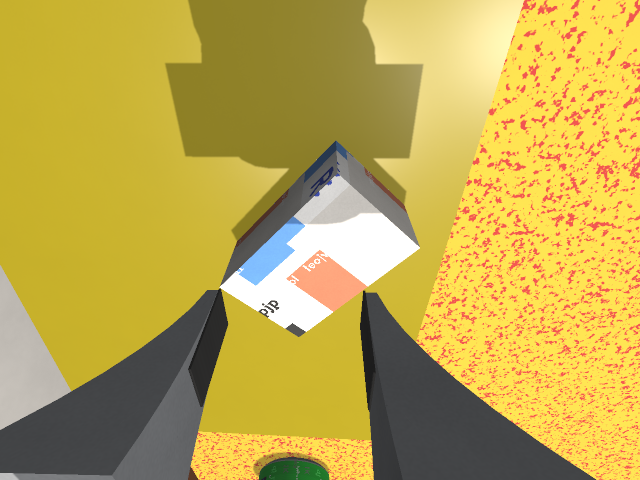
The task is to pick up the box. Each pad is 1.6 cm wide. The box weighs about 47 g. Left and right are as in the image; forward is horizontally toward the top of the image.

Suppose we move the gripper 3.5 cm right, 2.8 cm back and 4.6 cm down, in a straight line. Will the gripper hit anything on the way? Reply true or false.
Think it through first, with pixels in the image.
Path of the gripper's tip: [292, 307] to [378, 281]
Height above the table: 9.5 cm to 4.9 cm
Nothing is in the way.
Answer: false

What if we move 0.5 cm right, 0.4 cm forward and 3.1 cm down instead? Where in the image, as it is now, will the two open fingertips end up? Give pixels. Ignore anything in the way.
[255, 241] and [368, 243]

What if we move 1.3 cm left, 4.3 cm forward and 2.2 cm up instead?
[99, 227] and [316, 229]

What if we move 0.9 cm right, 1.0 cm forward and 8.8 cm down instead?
[282, 168] and [367, 169]

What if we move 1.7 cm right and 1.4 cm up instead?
[272, 343] and [424, 346]

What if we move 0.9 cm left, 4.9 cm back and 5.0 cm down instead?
[245, 306] and [329, 307]

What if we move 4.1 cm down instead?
[249, 235] and [353, 236]

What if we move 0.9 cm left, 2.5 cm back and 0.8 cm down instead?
[216, 340] and [332, 342]
